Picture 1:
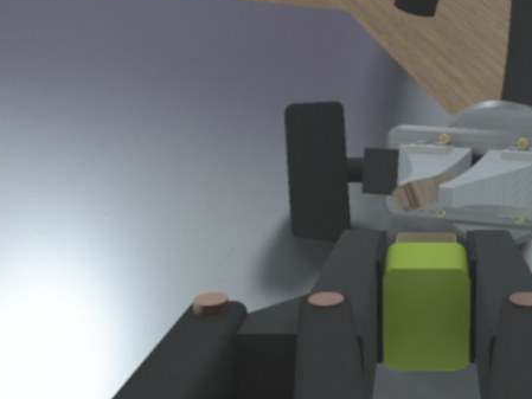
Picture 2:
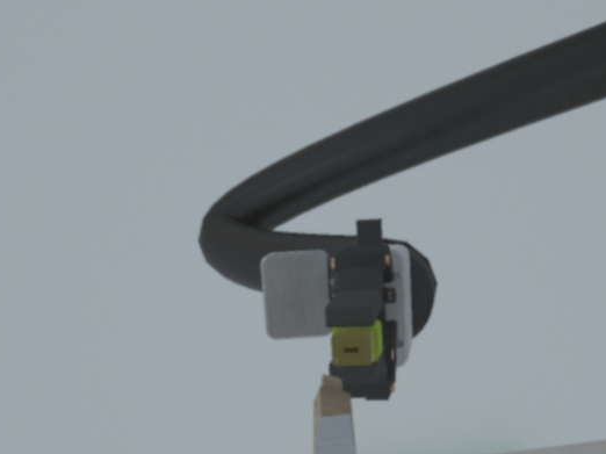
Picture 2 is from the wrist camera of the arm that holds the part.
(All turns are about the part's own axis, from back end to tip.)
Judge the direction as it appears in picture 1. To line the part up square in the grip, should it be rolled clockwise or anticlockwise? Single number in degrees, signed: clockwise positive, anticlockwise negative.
26
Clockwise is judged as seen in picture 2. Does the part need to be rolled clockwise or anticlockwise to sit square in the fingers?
anticlockwise
